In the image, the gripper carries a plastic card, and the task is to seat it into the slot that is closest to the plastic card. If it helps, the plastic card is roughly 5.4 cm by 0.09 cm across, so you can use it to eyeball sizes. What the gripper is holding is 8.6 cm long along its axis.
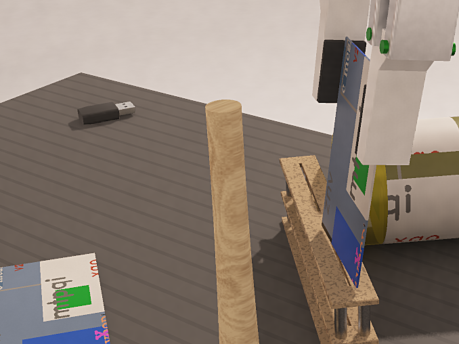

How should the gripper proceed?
Tilt the plastic card's top 8 deg left and 2 deg to the near side, pivoting on its tip. Turn it 4 deg clockwise, as seen from its top. Move the plastic card 1 mm left and 5 mm to the far side. Then push it straight in.
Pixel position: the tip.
[338, 255]
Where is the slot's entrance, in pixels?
[335, 252]
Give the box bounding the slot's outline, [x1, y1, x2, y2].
[323, 223, 350, 284]
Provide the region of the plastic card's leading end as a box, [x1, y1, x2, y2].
[322, 227, 357, 286]
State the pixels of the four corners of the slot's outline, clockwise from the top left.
[323, 223], [325, 223], [350, 284], [347, 284]
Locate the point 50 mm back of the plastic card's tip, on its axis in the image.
[353, 143]
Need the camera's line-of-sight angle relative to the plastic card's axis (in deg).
62 deg
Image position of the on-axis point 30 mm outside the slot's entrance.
[335, 188]
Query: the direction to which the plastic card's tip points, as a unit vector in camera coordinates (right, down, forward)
[-0.09, 0.91, 0.41]
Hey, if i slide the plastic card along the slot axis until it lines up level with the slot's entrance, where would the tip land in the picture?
[338, 257]
